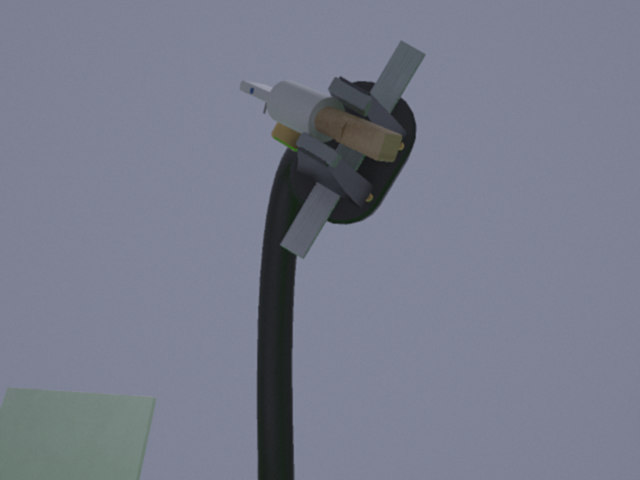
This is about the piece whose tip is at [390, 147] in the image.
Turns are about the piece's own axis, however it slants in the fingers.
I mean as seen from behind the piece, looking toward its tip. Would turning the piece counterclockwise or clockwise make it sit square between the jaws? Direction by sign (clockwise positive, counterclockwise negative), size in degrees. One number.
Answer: -19
